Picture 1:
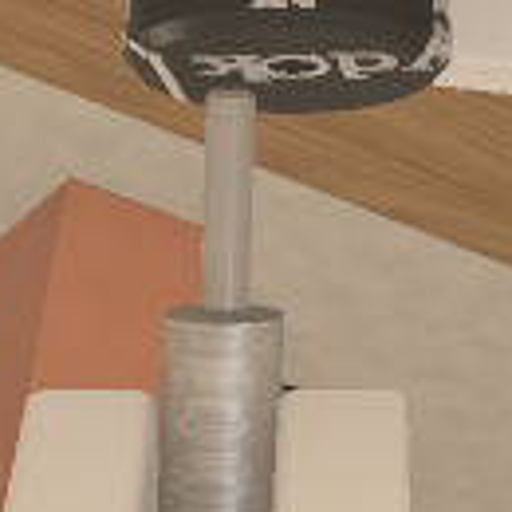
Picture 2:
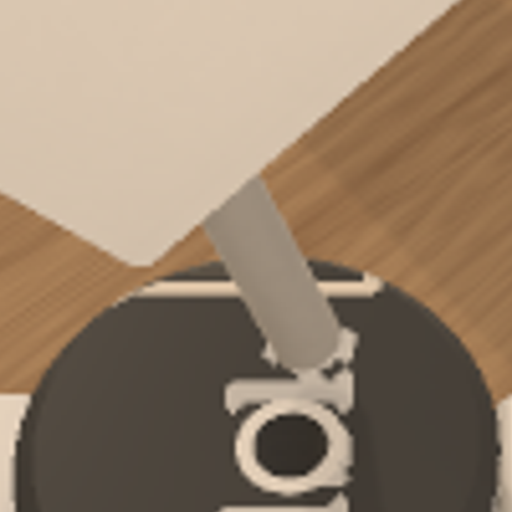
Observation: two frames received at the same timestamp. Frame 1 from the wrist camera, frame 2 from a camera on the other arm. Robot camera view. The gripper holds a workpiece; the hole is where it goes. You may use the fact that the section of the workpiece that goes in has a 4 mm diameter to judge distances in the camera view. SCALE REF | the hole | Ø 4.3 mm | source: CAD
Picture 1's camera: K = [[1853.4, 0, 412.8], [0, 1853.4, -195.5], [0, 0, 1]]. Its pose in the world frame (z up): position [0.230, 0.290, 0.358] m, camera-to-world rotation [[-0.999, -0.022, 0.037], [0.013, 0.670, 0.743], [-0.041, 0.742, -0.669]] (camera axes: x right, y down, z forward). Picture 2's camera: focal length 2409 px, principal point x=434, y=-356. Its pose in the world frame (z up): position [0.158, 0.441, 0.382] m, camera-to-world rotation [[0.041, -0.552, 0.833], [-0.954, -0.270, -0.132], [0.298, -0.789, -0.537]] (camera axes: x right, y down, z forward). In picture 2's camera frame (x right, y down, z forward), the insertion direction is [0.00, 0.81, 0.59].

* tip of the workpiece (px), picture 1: x=231, y=89
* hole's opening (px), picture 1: x=292, y=66
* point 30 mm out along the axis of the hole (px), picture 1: x=285, y=447
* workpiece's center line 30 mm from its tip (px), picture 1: x=219, y=465
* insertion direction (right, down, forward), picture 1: [-0.01, -0.91, 0.42]
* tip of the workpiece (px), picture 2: x=312, y=349
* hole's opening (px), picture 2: x=291, y=445
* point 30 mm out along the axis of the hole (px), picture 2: x=269, y=68
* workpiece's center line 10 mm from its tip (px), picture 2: x=248, y=232
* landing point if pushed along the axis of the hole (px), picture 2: x=313, y=372
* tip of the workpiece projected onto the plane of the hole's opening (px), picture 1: x=232, y=64

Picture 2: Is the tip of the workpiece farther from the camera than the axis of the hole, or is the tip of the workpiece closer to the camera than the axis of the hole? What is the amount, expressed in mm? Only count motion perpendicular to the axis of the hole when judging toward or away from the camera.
farther, 5 mm

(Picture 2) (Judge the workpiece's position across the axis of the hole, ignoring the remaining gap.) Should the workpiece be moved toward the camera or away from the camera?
toward the camera

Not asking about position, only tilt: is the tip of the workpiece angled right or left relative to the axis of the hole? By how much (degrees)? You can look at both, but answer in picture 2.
right, 19 deg

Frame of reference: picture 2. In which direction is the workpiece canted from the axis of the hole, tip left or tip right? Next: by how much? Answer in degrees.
right, 19 deg

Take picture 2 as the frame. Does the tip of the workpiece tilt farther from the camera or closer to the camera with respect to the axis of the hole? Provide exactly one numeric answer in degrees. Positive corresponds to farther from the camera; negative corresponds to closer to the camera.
-5

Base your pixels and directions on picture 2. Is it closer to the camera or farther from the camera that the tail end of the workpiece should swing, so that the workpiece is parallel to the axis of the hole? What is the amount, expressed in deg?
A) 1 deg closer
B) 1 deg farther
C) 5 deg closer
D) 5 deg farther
C
